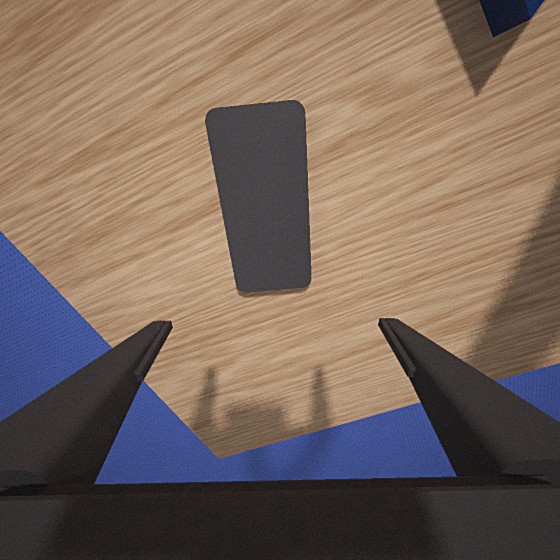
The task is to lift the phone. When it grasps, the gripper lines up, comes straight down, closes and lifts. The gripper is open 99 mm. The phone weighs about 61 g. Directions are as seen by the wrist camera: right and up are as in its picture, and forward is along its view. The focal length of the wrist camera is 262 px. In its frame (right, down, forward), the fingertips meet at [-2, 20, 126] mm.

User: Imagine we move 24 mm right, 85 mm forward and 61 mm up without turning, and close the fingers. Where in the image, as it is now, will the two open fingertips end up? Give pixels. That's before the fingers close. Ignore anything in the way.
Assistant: [246, 229] and [369, 228]

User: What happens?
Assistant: A finger hits the phone on the way in.

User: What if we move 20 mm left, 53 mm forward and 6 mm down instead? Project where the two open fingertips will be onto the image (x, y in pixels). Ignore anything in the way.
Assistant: [175, 320] and [320, 318]

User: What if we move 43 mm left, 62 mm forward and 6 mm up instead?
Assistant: [147, 300] and [286, 299]
